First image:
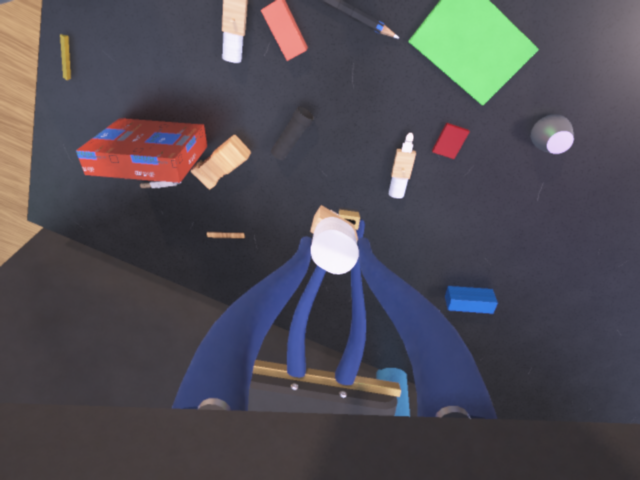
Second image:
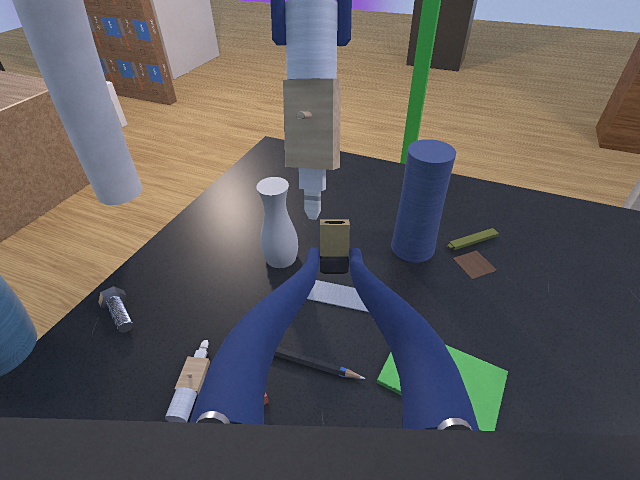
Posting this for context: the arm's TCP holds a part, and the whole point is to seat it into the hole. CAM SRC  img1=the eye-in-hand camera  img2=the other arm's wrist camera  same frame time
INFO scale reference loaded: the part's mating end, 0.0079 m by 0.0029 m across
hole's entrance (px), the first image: (348, 222)
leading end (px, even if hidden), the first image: (334, 213)
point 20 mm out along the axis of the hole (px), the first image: (349, 230)
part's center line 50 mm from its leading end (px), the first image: (334, 232)
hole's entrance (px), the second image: (334, 222)
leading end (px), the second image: (312, 218)
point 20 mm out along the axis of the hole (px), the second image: (335, 176)
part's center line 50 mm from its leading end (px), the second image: (311, 99)
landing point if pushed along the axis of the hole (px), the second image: (312, 219)
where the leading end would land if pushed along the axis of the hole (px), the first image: (334, 213)
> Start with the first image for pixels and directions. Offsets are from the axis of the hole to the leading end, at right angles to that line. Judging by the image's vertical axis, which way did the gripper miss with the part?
Up
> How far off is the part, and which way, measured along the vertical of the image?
5.3 mm toward the top
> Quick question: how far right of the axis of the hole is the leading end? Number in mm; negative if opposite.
-9.1
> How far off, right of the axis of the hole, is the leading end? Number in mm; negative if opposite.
-9.1
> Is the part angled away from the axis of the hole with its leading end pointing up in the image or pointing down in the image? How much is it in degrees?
down, 2°
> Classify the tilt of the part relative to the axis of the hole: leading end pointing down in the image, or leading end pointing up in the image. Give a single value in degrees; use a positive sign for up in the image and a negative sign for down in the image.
-2
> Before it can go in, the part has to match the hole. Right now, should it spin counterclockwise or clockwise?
counterclockwise
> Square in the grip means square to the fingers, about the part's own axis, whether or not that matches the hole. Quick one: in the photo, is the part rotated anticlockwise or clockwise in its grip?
It's rotated clockwise in its grip.
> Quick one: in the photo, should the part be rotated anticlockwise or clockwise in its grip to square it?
It should be rotated anticlockwise in its grip.
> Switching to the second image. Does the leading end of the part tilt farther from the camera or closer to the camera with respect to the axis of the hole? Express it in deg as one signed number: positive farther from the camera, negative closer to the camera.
-2
